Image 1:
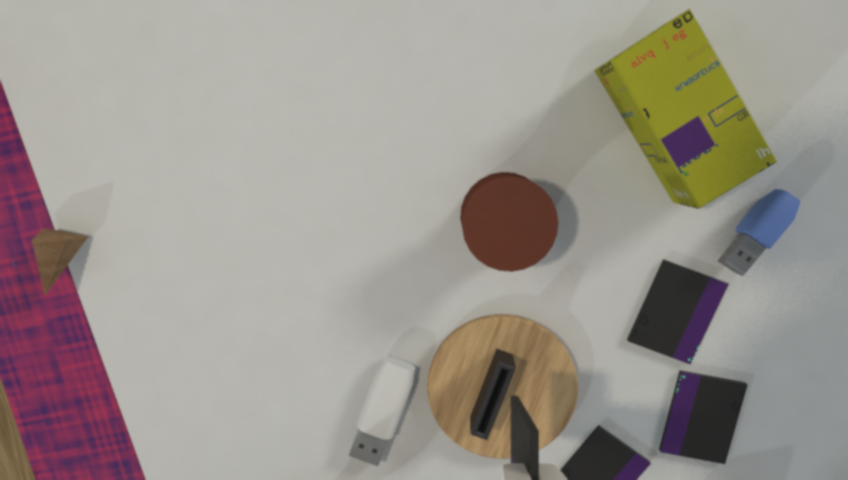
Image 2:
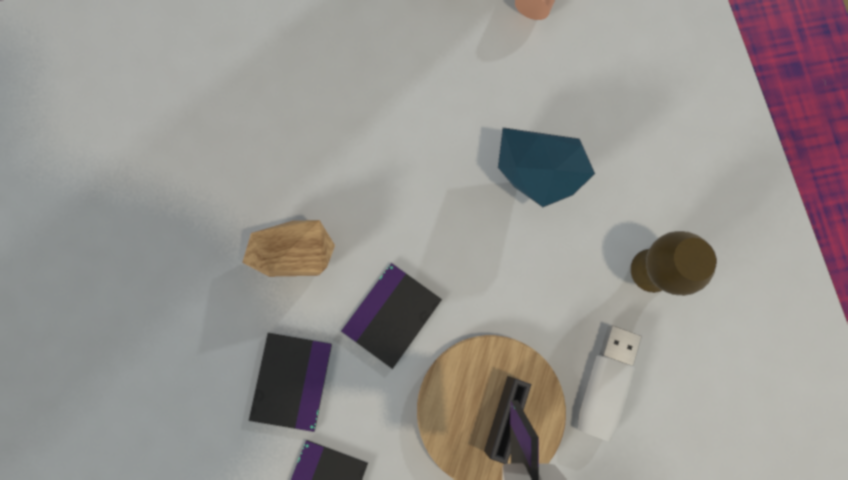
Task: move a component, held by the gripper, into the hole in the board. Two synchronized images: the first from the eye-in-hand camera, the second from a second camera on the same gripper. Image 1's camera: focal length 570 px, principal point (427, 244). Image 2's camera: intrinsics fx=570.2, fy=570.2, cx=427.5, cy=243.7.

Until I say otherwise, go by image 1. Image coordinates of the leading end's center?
(514, 436)
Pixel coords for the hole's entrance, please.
(493, 402)
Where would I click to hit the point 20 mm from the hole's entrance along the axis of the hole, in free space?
(496, 430)
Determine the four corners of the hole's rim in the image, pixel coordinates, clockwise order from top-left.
(502, 369), (509, 371), (484, 434), (477, 432)
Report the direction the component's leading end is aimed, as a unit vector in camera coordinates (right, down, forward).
[0.00, 0.00, 1.00]
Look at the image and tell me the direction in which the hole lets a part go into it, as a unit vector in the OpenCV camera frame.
[0.06, -0.16, 0.99]
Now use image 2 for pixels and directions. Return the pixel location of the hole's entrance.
(511, 421)
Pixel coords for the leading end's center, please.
(514, 441)
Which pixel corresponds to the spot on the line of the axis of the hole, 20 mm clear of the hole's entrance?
(524, 430)
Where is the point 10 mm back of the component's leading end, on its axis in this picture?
(519, 454)
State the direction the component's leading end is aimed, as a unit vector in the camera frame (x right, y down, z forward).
[0.00, 0.00, 1.00]
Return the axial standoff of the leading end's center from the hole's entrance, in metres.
0.0268
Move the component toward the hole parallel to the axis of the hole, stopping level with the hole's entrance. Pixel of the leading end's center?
(497, 427)
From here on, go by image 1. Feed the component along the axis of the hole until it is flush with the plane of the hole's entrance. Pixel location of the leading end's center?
(506, 397)
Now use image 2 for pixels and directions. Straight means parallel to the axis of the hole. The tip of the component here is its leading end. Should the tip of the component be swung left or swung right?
It should be swung left.
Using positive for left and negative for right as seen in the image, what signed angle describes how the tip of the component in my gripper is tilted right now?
-3°
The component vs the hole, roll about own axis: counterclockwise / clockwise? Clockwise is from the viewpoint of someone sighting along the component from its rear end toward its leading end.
counterclockwise
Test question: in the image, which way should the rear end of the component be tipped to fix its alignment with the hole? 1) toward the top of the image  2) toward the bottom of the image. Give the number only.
1
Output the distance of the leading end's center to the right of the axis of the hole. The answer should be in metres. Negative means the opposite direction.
-0.0046
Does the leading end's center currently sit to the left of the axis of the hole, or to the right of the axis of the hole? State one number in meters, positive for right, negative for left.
-0.0046
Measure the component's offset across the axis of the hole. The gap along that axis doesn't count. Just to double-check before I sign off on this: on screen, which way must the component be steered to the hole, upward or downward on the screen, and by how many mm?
Upward, 1.9 mm
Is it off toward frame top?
No
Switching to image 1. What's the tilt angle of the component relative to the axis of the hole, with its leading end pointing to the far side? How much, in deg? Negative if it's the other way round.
9
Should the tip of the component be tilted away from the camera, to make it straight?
No
